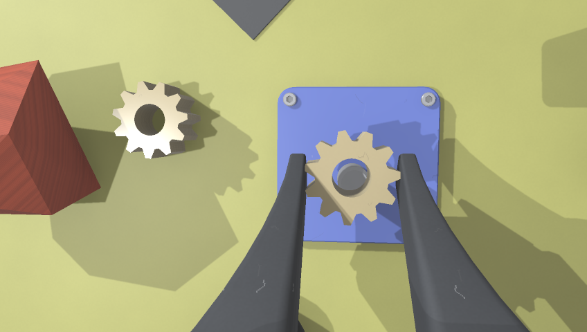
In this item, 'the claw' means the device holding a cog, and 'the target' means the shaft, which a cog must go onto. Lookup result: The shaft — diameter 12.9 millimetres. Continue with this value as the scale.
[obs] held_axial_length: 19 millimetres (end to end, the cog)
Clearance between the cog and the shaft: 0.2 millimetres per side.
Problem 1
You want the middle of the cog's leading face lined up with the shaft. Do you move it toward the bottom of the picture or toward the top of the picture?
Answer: down
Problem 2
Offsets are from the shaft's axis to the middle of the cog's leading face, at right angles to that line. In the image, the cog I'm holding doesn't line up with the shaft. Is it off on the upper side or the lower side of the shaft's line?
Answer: upper
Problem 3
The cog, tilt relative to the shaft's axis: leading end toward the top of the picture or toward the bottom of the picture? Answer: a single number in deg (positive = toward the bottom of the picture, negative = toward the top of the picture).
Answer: 0
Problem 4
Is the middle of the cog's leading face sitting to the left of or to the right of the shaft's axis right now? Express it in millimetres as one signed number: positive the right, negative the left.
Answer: -2.0
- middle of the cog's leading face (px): (349, 172)
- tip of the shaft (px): (354, 183)
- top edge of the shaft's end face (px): (354, 170)
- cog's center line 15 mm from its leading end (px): (351, 176)
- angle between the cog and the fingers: 39°
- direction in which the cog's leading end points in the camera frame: [0.09, -0.08, 0.99]
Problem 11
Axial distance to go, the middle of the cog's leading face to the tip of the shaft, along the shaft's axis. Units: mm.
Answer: Hard to tell when looking along the axis: probably 0 to 10 mm. A look from the side would help.
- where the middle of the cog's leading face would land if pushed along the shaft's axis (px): (349, 172)
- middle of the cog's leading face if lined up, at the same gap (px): (354, 184)
